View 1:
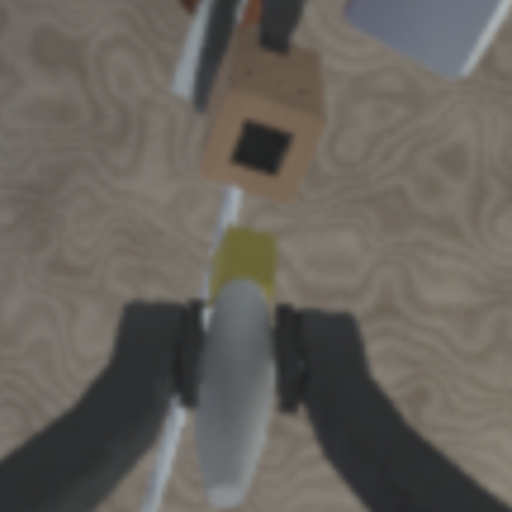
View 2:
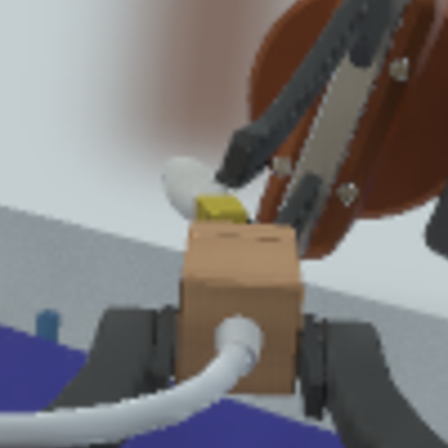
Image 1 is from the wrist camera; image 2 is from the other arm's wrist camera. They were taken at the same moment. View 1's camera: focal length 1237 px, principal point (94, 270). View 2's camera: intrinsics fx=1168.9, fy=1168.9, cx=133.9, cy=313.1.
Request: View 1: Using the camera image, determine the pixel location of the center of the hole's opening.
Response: (261, 148)
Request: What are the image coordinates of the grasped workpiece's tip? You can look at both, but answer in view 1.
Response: (244, 245)
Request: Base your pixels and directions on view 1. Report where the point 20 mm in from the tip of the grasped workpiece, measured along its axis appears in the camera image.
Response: (234, 380)
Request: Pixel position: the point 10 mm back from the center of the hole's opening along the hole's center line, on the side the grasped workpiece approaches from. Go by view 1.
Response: (259, 183)
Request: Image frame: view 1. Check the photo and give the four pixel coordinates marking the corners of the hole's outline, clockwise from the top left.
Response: (245, 117), (295, 134), (276, 178), (227, 162)
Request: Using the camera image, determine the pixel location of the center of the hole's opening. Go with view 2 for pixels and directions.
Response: (238, 274)
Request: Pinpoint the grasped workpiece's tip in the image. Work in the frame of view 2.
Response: (227, 232)
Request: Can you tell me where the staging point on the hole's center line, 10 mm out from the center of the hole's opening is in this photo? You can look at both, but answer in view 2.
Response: (238, 252)
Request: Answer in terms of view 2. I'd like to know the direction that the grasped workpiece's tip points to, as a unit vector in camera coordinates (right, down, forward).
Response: [0.18, 0.40, -0.90]
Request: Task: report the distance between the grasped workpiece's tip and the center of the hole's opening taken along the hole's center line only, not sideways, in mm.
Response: 23.5
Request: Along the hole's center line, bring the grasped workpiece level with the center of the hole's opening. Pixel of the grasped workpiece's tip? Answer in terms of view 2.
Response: (225, 280)
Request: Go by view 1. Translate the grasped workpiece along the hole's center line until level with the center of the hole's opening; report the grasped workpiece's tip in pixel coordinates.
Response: (249, 156)
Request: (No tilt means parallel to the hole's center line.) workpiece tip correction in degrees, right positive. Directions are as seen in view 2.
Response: -15.5
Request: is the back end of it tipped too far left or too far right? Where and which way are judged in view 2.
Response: left
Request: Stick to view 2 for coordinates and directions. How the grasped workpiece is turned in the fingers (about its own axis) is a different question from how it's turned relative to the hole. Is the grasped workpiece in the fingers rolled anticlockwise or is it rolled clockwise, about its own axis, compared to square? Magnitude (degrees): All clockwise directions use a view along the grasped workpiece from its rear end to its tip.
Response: 15.4° clockwise
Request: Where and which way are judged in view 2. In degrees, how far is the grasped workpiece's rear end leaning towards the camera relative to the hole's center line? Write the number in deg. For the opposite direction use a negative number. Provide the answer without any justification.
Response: +4.8
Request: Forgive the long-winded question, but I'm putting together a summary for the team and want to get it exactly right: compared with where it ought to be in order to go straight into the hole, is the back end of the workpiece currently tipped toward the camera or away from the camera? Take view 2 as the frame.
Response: Toward
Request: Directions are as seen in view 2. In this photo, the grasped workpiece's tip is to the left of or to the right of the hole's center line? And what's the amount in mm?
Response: 1.7 mm left
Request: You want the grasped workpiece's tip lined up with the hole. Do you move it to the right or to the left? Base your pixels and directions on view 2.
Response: Right
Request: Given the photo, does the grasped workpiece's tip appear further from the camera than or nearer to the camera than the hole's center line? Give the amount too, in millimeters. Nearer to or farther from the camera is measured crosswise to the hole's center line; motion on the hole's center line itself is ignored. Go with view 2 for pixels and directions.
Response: 0.9 mm further
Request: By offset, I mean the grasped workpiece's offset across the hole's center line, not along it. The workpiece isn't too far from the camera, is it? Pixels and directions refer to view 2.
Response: Yes, it is.
